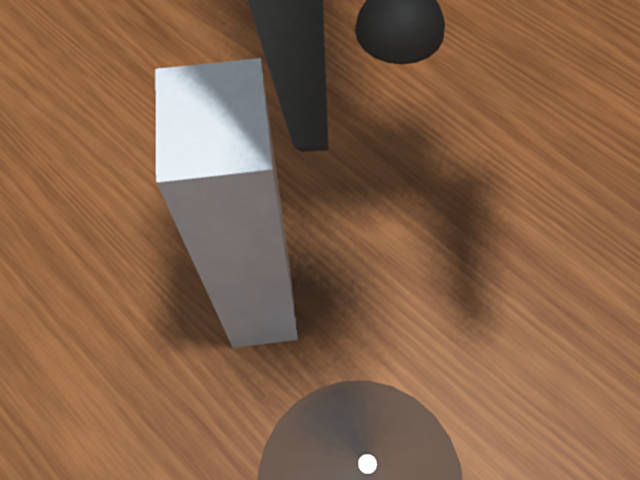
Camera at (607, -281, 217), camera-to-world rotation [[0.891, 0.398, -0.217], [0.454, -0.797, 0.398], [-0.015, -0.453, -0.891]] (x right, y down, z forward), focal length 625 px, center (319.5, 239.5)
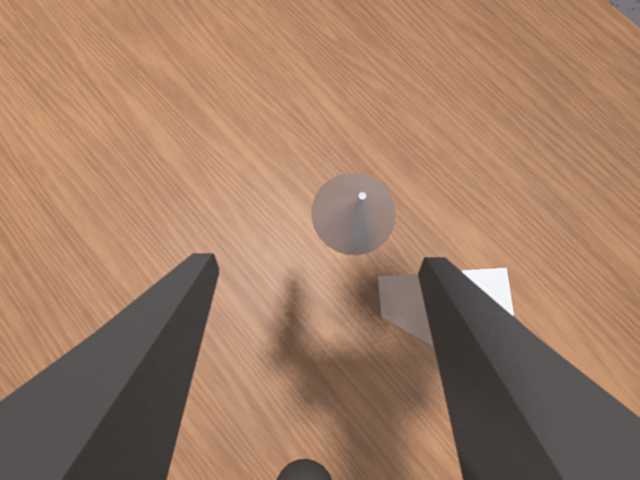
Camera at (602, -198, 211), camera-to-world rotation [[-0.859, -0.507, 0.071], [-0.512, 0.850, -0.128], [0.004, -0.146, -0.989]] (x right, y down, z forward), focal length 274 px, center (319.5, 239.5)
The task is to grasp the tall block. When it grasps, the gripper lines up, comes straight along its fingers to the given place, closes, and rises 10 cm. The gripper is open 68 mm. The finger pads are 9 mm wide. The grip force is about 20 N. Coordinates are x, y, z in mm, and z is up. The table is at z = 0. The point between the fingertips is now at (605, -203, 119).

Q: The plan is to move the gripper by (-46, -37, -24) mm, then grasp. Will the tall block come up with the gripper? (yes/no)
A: yes

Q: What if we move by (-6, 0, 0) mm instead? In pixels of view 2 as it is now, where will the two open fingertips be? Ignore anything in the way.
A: (232, 270) and (437, 274)

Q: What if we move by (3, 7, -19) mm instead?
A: (218, 275) and (387, 278)
